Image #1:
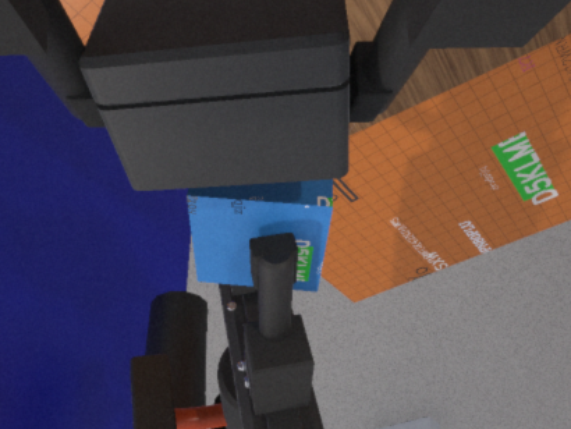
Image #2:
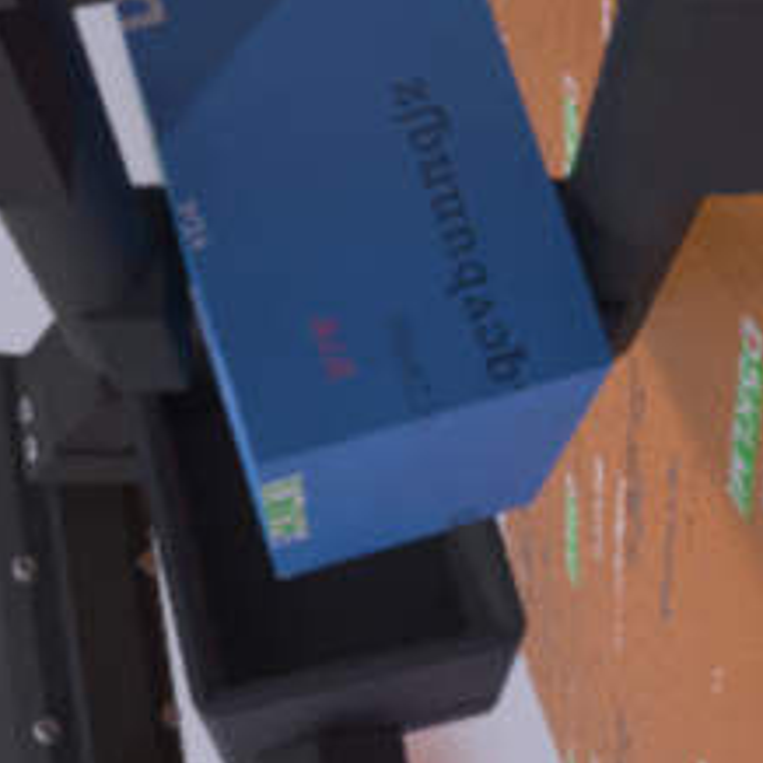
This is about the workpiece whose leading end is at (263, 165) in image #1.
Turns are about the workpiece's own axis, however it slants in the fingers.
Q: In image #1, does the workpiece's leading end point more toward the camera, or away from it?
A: Toward

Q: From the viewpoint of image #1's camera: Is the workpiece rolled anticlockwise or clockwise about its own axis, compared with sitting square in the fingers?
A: Clockwise
